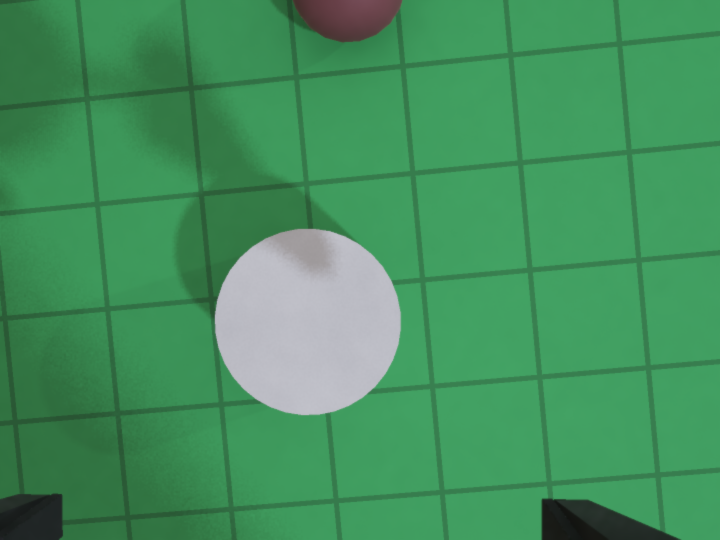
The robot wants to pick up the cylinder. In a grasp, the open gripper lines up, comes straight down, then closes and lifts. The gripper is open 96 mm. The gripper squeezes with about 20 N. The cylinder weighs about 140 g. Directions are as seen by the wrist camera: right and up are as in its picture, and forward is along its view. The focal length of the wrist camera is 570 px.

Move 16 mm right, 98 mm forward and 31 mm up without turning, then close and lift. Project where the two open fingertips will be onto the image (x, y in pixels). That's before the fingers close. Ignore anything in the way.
(242, 320) and (499, 320)

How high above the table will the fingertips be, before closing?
33 mm

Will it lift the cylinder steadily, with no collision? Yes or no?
No

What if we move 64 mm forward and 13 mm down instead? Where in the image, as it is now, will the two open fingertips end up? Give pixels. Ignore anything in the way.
(168, 470) and (475, 473)
